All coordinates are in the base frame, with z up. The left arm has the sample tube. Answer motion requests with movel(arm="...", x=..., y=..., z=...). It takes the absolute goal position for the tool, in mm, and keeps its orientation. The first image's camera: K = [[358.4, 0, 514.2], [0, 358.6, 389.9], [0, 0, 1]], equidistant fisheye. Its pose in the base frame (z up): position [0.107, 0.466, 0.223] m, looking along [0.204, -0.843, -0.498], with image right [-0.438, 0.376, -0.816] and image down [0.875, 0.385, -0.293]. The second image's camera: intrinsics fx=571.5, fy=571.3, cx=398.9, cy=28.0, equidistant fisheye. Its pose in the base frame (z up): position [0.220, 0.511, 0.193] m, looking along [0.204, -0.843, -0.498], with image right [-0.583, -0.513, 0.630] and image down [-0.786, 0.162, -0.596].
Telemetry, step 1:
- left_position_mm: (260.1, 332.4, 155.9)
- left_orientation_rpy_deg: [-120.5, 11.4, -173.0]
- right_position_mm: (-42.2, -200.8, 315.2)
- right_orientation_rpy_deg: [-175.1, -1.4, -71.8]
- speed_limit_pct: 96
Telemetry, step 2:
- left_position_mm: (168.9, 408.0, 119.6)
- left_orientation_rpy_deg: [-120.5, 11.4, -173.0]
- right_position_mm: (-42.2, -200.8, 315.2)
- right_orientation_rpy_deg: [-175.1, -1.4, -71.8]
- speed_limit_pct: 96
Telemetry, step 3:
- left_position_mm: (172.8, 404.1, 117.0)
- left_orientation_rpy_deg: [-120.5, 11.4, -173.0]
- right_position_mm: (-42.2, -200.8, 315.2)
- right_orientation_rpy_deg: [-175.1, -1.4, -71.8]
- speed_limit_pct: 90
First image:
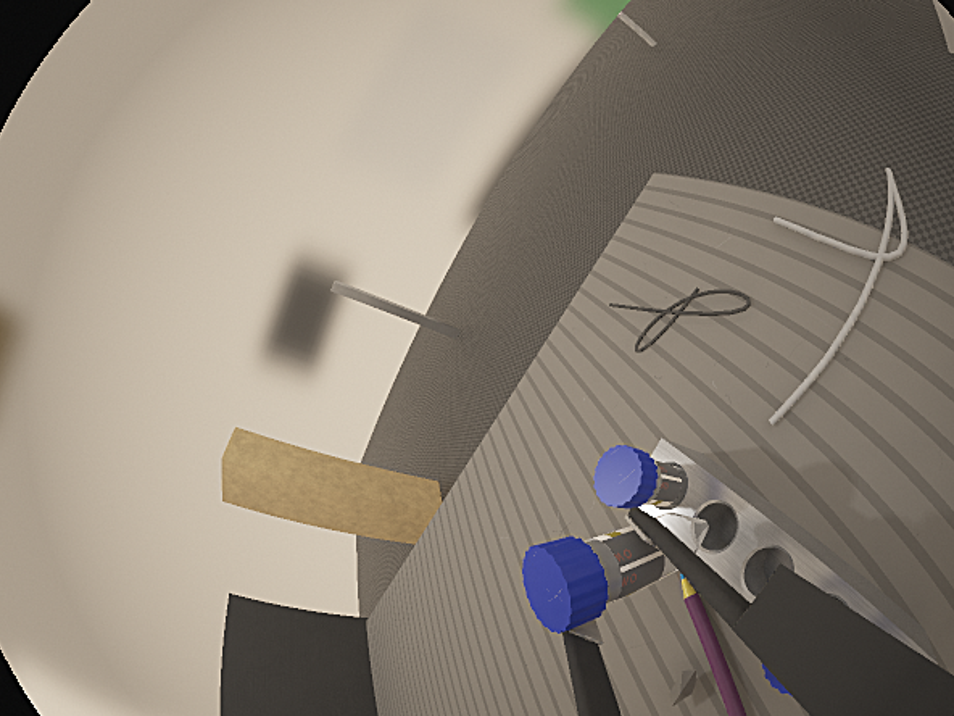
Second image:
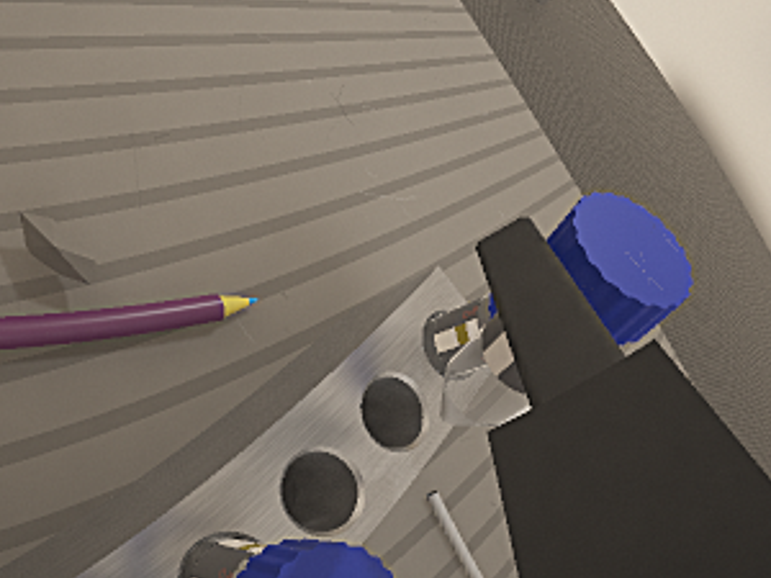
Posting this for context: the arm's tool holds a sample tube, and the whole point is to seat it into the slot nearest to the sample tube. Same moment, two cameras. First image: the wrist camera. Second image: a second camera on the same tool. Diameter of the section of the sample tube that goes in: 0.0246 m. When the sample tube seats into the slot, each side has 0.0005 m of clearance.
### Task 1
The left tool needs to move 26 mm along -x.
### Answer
movel(arm="left", x=146.8, y=404.1, z=117.0)
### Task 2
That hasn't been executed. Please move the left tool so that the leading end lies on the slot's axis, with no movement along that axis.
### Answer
movel(arm="left", x=176.3, y=399.8, z=117.0)
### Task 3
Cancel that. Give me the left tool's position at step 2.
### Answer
(168.9, 408.0, 119.6)
